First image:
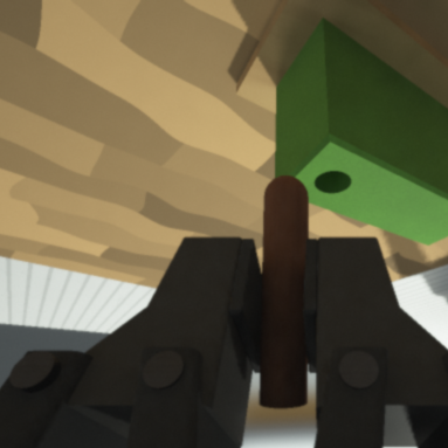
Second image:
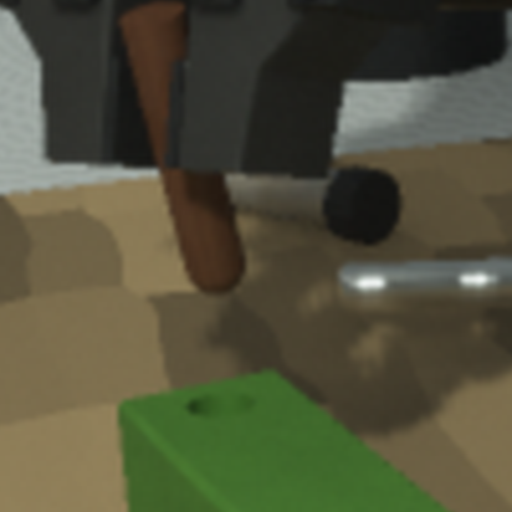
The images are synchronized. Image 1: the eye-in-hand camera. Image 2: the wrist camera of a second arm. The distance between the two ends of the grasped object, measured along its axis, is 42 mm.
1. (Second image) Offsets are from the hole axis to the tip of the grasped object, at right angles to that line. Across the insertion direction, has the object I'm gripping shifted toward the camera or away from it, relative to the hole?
It has shifted away from the camera.
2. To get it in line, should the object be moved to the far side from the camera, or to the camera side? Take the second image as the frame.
To the camera side, 19 mm.
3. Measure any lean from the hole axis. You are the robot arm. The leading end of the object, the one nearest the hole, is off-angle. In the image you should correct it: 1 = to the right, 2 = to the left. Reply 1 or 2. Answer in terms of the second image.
2
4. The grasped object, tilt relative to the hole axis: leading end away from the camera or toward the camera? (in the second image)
away
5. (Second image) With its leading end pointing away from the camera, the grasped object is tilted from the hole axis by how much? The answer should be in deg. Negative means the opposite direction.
9.4
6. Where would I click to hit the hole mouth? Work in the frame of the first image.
x=332, y=182
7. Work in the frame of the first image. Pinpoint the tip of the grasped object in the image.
x=286, y=177
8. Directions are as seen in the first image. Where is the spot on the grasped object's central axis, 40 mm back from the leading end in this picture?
x=283, y=391
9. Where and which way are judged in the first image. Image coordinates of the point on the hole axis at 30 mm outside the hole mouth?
x=339, y=299
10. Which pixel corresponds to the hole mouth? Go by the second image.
x=221, y=404
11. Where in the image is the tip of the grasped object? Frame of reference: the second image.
x=222, y=290
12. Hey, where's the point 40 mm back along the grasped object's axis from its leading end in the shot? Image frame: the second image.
x=155, y=28
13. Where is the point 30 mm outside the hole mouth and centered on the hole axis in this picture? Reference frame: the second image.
x=204, y=187
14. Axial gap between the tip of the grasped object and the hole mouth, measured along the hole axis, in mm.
10 mm
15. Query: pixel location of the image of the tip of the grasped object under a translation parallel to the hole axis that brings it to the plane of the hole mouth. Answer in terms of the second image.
x=227, y=357
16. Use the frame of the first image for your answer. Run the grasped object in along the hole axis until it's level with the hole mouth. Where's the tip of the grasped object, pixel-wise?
x=286, y=136
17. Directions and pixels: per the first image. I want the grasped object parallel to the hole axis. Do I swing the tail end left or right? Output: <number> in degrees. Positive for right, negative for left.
1.8
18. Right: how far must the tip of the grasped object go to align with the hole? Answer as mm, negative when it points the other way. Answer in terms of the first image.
10
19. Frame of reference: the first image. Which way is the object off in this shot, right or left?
It's off to the left.
